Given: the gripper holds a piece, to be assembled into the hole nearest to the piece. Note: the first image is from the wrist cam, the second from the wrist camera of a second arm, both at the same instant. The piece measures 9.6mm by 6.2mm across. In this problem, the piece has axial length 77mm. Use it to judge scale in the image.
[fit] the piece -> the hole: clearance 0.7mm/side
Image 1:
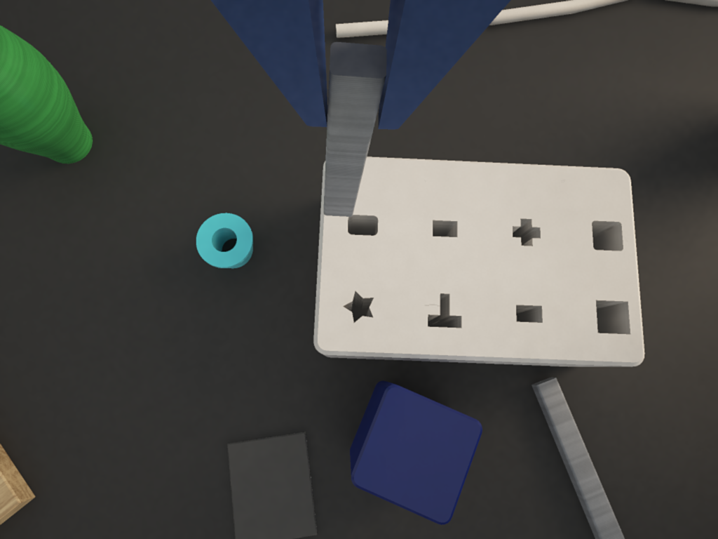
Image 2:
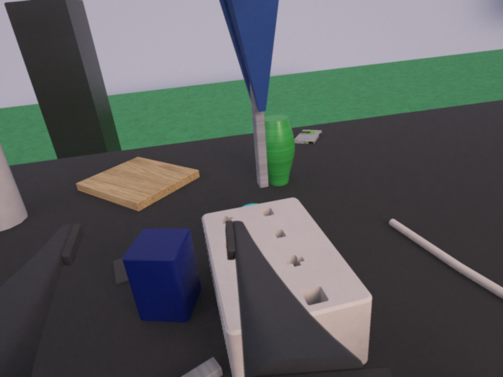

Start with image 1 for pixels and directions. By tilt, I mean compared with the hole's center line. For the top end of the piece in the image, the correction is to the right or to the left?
left

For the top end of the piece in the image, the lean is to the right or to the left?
right

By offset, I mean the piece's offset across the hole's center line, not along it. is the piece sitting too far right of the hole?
no
